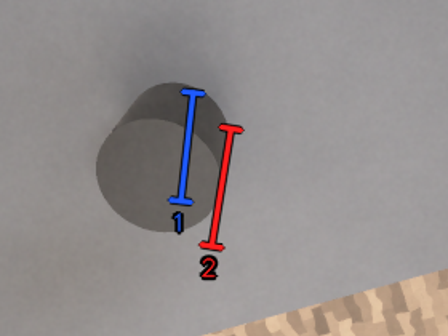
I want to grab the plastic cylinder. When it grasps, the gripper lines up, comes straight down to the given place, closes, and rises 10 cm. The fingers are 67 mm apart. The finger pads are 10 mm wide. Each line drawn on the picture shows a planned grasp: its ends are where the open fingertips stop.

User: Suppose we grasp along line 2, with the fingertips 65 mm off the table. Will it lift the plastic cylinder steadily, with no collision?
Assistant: No.
